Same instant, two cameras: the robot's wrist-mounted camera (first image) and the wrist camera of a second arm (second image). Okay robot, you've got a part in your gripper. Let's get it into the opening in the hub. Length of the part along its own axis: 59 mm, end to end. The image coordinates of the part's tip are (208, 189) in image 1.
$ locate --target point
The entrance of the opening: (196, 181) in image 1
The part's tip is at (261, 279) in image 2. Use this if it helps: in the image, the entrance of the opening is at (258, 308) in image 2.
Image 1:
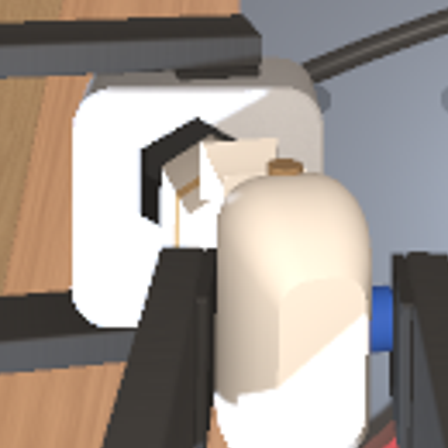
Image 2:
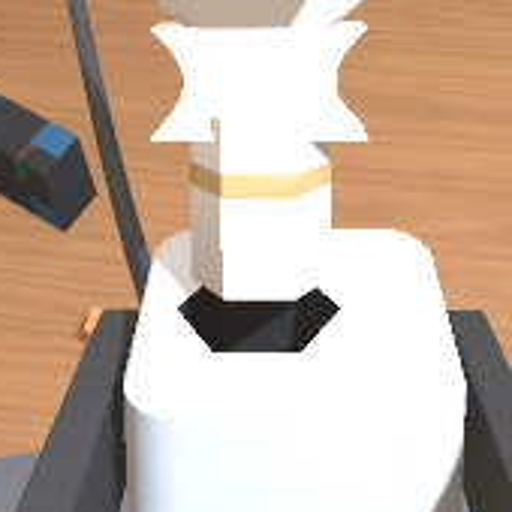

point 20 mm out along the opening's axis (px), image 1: (193, 229)
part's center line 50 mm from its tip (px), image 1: (299, 330)
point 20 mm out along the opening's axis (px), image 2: (257, 165)
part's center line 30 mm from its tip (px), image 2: (259, 52)
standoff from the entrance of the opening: 2.8 mm
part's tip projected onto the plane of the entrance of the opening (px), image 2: (261, 298)
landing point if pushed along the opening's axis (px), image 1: (208, 183)
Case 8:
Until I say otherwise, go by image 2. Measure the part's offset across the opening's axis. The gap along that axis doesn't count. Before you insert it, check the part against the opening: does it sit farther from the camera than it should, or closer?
Farther
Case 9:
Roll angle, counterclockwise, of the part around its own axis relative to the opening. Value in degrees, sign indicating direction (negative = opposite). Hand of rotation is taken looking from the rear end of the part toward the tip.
0
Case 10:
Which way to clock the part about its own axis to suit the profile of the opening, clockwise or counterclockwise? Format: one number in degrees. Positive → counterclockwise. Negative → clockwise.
0
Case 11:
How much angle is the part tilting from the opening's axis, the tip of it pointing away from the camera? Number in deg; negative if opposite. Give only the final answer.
-13
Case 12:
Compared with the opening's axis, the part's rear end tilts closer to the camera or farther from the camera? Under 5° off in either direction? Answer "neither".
farther
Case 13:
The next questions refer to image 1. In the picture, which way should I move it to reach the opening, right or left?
left
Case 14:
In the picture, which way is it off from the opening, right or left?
right
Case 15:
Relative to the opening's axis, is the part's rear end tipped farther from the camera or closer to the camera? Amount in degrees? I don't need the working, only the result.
closer, 1°
